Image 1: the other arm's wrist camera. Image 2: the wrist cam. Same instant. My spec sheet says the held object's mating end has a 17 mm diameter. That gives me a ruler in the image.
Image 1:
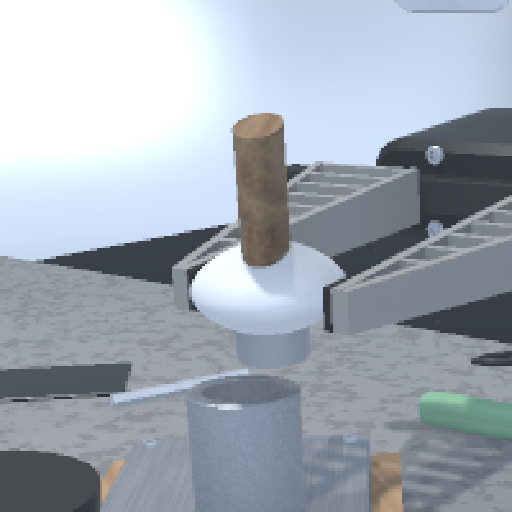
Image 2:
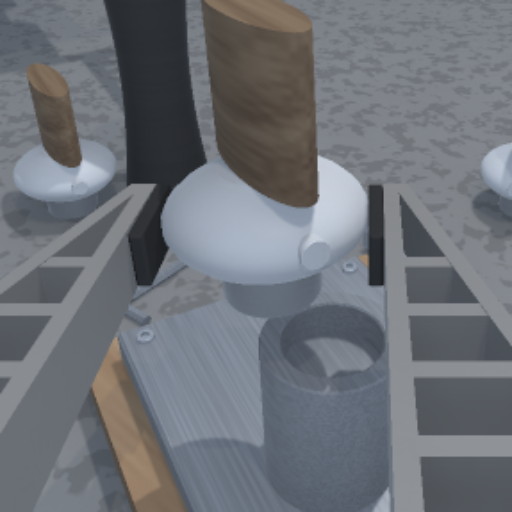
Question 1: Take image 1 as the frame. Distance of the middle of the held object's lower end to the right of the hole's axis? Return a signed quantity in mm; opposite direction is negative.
7.3
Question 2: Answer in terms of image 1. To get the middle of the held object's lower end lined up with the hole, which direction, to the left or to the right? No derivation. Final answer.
Left
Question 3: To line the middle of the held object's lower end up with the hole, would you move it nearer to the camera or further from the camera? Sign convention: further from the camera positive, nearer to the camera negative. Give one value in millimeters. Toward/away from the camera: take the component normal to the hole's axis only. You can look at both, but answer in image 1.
7.6
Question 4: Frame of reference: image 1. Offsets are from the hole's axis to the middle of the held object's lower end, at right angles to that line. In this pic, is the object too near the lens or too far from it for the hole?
Too near
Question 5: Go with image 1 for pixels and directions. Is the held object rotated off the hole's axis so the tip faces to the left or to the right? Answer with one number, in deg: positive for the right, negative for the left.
1
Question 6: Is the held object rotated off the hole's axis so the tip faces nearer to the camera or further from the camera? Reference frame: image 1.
Further
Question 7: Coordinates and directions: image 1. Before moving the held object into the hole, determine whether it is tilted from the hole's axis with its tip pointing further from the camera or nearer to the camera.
Further
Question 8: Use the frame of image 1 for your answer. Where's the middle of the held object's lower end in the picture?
(273, 356)
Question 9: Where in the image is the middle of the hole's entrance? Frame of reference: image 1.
(242, 389)
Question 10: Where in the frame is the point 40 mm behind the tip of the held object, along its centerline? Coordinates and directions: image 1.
(261, 171)
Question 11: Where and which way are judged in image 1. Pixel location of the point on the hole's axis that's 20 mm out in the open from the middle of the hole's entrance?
(237, 303)
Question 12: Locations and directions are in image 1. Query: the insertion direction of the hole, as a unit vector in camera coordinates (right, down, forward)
[0.04, 0.92, 0.40]
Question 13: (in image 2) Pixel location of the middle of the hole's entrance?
(332, 337)
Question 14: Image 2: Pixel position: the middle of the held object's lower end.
(273, 289)
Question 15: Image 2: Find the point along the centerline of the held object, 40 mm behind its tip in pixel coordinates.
(256, 68)
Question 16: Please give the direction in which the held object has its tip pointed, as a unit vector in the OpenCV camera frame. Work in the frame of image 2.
[0.00, 0.88, 0.47]
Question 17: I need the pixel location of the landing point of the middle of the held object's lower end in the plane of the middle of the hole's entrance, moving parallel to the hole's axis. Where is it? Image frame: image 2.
(275, 329)
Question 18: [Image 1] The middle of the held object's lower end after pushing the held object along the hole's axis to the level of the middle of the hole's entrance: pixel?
(275, 397)
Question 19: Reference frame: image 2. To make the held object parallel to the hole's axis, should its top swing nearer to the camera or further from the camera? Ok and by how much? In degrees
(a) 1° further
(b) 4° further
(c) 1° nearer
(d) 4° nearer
d
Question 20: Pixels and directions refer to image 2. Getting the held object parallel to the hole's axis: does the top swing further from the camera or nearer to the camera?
Nearer
